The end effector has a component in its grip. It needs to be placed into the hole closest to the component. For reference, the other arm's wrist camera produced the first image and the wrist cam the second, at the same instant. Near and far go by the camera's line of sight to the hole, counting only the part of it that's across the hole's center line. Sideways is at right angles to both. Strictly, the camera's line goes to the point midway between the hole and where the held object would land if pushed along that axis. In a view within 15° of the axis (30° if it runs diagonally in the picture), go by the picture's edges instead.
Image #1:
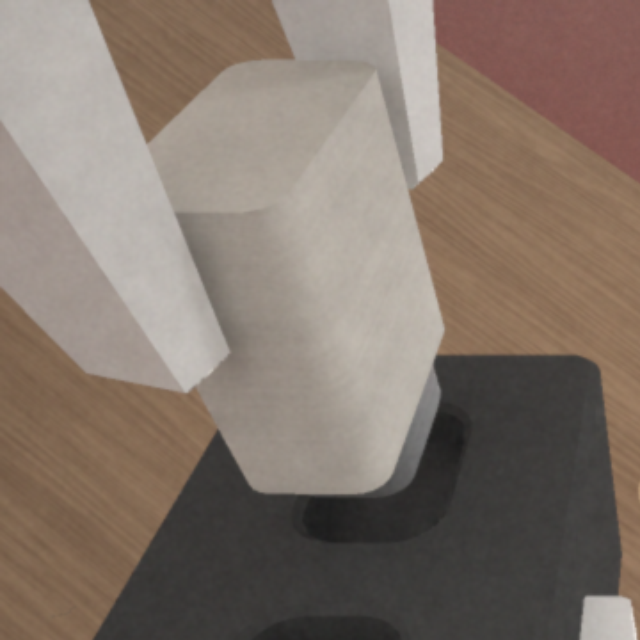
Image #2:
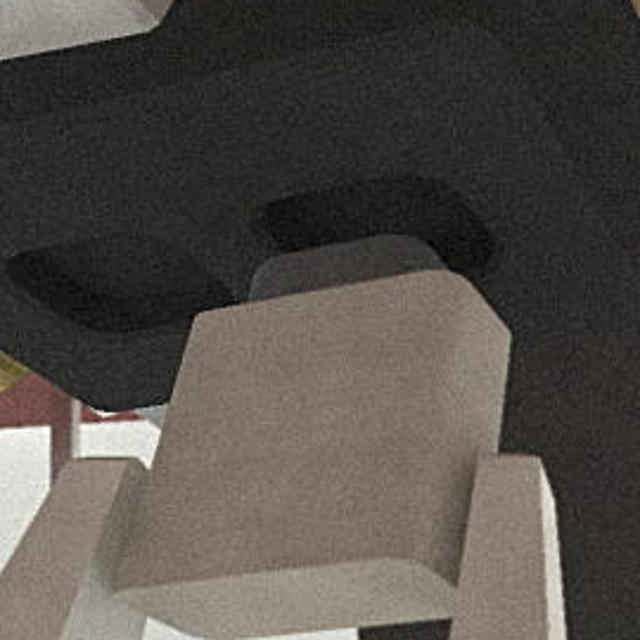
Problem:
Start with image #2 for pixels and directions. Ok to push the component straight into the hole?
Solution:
Yes. It's lined up and straight, so slide it straight in.

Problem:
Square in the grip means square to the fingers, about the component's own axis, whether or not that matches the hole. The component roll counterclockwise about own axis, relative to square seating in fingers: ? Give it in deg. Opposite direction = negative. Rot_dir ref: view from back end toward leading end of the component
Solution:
15
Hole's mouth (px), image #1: x=386, y=466
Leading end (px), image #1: x=371, y=438
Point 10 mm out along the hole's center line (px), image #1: x=361, y=403
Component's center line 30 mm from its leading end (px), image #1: x=278, y=194
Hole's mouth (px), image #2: x=378, y=241
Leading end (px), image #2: x=364, y=281
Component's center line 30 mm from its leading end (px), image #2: x=311, y=539
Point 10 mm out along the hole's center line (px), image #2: x=363, y=316
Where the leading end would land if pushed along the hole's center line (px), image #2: x=372, y=243
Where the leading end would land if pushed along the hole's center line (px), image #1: x=384, y=470

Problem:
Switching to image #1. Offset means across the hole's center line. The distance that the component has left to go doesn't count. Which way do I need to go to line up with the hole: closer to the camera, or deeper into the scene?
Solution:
Deeper into the scene.
